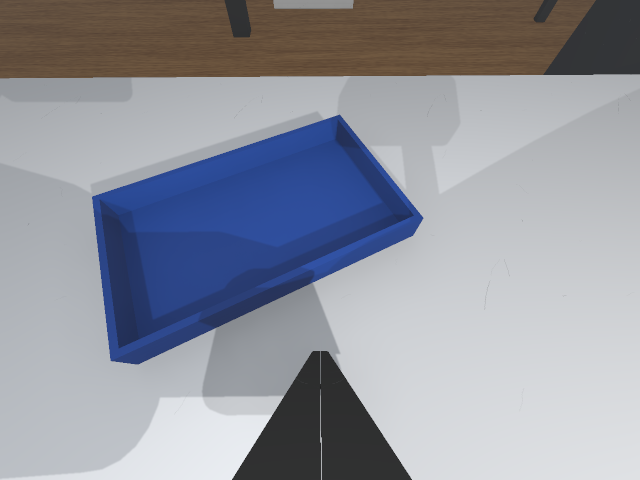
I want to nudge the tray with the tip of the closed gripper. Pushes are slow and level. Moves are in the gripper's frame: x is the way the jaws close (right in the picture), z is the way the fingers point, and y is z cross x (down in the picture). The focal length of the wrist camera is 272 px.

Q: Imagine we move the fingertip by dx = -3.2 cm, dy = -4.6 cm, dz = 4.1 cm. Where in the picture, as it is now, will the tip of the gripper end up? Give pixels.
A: [266, 245]

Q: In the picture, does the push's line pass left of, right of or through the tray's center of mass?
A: Through it

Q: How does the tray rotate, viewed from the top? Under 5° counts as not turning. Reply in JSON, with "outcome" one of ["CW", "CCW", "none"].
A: {"outcome": "none"}

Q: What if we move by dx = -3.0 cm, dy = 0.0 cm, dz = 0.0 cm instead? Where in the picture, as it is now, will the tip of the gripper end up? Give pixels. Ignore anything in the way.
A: [259, 354]
